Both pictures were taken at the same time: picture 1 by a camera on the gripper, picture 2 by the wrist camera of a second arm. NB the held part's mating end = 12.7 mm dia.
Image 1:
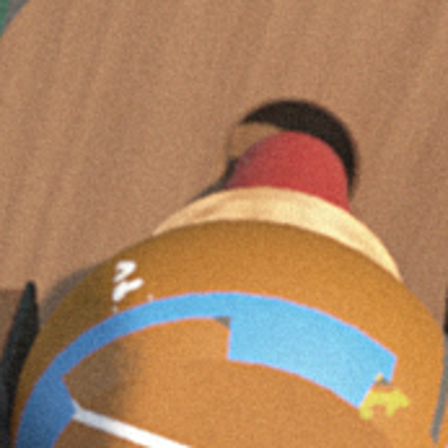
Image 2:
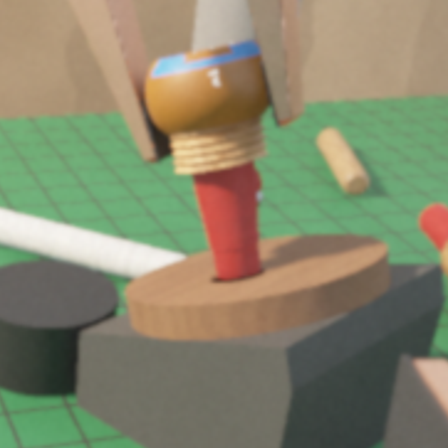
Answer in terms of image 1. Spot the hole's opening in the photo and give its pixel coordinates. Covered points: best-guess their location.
(289, 166)
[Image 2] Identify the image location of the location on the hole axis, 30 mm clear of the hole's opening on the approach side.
(220, 168)
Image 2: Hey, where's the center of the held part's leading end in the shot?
(239, 272)
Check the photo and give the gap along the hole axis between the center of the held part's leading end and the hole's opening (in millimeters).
0 mm
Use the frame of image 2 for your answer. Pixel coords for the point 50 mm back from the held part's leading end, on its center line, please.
(210, 92)
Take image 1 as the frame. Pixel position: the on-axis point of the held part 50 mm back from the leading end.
(243, 435)
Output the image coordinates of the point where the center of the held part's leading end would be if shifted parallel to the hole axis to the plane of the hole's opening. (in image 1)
(289, 184)
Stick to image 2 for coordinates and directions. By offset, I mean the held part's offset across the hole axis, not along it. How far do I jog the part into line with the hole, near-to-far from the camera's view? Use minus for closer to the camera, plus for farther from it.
-2 mm
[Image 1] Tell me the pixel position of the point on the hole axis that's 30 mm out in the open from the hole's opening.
(265, 291)
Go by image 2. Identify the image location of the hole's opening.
(237, 275)
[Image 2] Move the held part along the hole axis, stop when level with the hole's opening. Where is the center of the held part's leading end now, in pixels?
(239, 273)
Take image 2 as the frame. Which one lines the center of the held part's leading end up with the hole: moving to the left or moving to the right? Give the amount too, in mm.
Left, 1 mm
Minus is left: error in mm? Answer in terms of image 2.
1 mm
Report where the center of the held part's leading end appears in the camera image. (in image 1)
(289, 185)
